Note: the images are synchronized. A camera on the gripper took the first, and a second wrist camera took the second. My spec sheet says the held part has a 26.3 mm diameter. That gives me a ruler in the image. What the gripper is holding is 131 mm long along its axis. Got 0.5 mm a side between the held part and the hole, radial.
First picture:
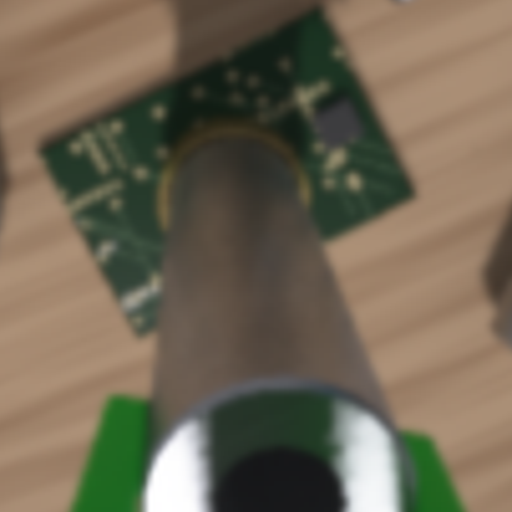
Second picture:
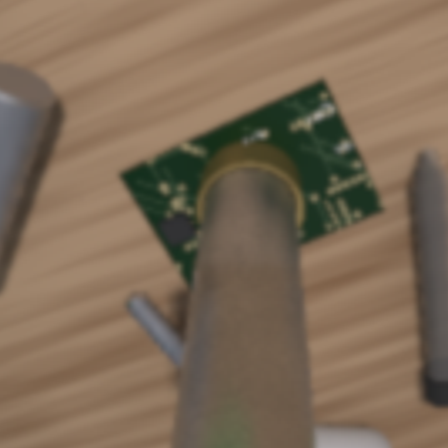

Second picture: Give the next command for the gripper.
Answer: It's lined up and straight, so push it straight in.
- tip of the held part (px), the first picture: (234, 203)
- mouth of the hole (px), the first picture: (234, 202)
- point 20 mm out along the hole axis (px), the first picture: (237, 225)
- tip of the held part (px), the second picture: (249, 211)
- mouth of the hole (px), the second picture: (250, 211)
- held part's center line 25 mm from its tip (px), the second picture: (248, 255)
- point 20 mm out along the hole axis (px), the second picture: (249, 246)
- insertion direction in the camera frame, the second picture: [0.04, -0.47, 0.88]
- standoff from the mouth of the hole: 0.0003 m
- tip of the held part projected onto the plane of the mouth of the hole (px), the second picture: (249, 210)
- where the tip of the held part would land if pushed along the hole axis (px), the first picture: (234, 203)
